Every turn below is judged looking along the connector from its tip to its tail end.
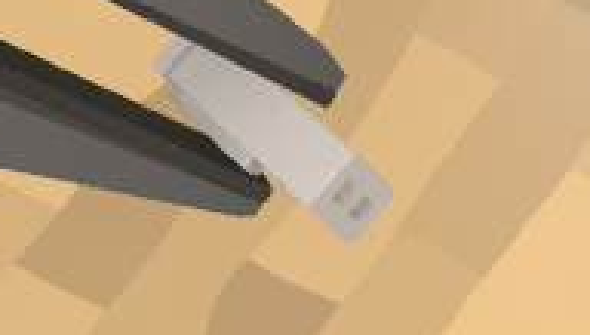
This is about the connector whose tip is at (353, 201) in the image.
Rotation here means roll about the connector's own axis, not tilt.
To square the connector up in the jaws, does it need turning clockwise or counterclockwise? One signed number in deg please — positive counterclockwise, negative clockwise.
17.2
